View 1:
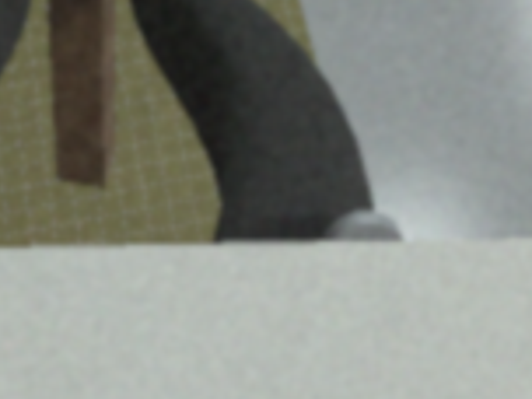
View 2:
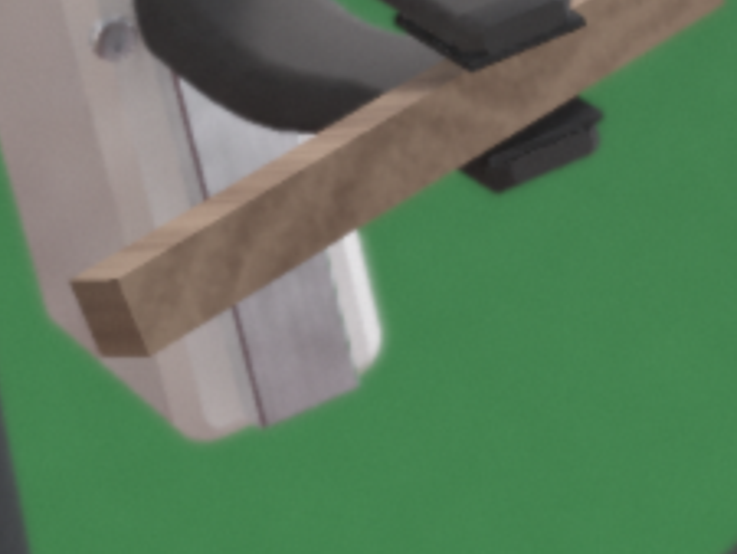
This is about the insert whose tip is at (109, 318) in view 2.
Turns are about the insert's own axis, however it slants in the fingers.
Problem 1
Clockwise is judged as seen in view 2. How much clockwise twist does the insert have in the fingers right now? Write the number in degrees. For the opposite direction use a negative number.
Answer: -15

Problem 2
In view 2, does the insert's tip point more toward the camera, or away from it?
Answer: Toward

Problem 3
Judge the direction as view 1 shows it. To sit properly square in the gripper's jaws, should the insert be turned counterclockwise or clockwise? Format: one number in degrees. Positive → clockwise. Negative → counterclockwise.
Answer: -15

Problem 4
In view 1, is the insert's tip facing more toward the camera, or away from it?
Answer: Away

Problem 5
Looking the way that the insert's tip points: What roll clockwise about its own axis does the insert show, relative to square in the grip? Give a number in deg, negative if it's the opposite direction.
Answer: 15
